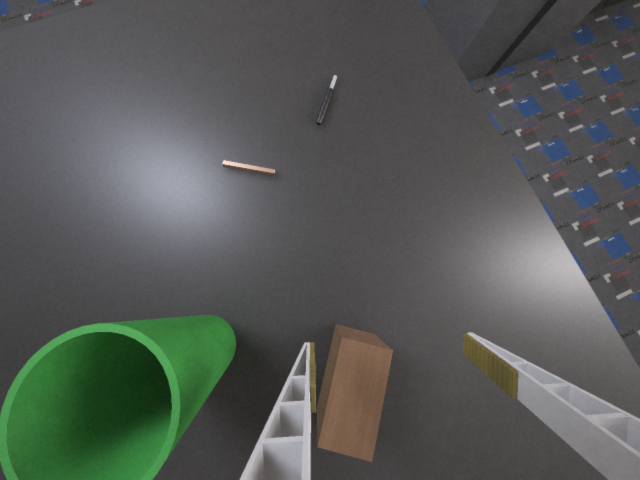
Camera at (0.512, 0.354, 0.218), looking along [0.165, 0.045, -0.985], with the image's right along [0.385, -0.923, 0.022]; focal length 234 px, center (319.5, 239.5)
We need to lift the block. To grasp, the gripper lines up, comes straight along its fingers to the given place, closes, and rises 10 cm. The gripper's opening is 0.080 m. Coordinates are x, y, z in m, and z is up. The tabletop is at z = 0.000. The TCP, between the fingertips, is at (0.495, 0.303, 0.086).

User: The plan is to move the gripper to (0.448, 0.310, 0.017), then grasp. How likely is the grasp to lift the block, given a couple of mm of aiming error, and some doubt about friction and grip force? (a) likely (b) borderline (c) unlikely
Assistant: a

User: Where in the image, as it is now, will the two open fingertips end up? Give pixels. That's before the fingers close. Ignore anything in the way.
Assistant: (283, 380) and (384, 374)

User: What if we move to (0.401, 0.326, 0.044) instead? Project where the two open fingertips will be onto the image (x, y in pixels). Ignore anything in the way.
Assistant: (225, 461) and (348, 452)

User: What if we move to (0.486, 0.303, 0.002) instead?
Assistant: (310, 332) and (400, 327)
